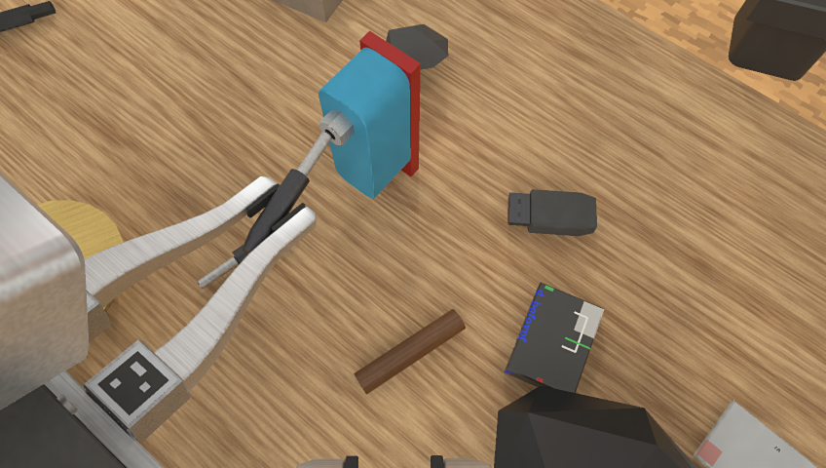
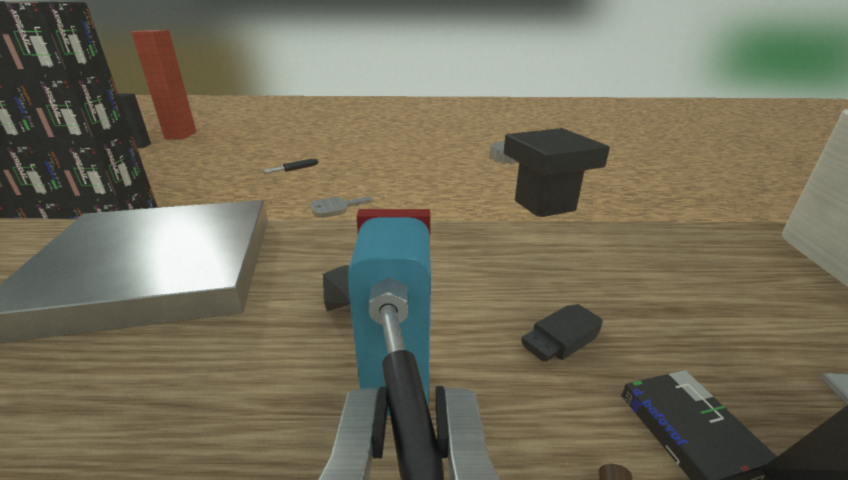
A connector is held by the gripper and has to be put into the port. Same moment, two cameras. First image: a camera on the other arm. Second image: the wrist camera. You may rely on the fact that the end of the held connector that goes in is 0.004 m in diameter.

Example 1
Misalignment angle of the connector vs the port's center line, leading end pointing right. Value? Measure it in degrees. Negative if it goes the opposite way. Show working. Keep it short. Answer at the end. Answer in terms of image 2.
Leading end at [387, 309]
30 mm back along its center line: [408, 409]
If it were straight, that would be at [376, 412]
The difference has a component of 31.6 px right
At about 5.31 px/mm, that's 31.6 / 5.31 = 6.0 mm
Its rear end leans asin(6.0 / 30) = 12° that way, so its leading end points left
Answer: -12
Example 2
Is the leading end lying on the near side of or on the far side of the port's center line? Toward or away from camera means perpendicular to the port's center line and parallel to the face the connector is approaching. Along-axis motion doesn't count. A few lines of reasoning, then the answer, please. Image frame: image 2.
Image 2: leading end at [387, 309], port at [388, 310]
Image 1: leading end at [327, 134], port at [330, 134]
Let g be the gap along the axis, d the offset away from image 2's camera, and s the offset to the right in image 2
s ≈ -0.2 mm
In image 2 it looks -0.2 mm out along the axis: 0.64 g + 0.77 d = -0.2
In image 1 it looks 0.7 mm out along the axis: 0.94 g + 0.31 d - 0.12 s = 0.7
Solving: g = 1.1 mm, d = -1.2 mm
Answer: Near side
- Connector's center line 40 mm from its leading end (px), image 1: [263, 229]
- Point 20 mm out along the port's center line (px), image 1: [290, 174]
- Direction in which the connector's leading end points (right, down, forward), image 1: [0.46, -0.82, 0.35]
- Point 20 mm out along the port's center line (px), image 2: [382, 371]
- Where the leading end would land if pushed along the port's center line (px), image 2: [388, 307]
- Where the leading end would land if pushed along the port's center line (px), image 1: [329, 132]
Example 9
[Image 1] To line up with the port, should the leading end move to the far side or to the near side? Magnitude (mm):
Far side, 1.0 mm
